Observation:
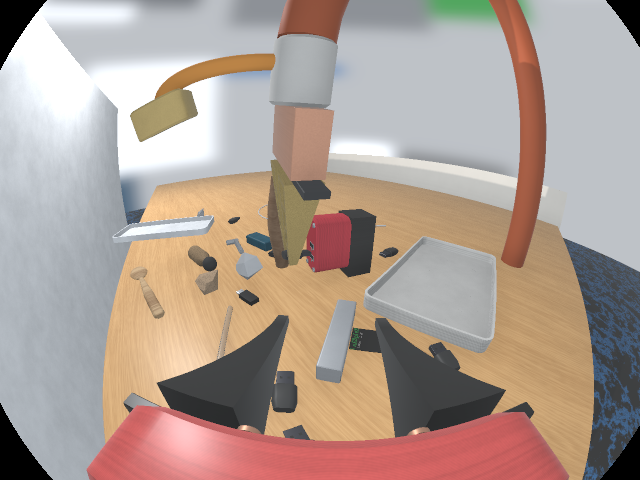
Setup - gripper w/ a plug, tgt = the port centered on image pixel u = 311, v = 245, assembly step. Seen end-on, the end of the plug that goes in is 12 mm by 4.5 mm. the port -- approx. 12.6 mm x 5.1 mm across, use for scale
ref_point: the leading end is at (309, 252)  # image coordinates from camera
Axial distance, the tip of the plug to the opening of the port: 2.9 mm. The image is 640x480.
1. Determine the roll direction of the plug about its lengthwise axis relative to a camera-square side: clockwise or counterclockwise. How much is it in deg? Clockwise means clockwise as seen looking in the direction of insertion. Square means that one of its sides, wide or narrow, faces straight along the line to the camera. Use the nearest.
Can't tell exactly from this view: probably between 32° clockwise and 12° counterclockwise. I'd look again from closer, or from another side.
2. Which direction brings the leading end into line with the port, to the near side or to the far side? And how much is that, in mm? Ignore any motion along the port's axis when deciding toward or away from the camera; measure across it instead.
Can't tell exactly from this view: probably between 15 mm to the near side and 1 mm to the far side. I'd look again from closer, or from another side.
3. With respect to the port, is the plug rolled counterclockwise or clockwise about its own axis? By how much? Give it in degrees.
Can't tell exactly from this view: somewhere between 6° clockwise and 38° counterclockwise. A closer look or another angle would help.
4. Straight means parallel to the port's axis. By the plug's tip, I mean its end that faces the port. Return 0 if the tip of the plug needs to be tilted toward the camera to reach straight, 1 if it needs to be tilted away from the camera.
0
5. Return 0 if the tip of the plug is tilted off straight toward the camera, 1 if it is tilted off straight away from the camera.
1
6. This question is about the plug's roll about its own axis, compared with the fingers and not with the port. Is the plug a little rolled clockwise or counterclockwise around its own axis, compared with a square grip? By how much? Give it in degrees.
Unclear from this view: somewhere between 10° clockwise and 34° counterclockwise. I'd look again from closer, or from another side.
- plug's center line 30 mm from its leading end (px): (284, 255)
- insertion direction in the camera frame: [0.93, -0.11, 0.36]
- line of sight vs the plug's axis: 65°
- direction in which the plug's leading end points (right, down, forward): [0.87, -0.07, 0.50]
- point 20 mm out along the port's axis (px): (294, 247)
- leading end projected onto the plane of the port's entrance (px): (311, 252)
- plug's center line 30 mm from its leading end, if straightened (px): (283, 256)
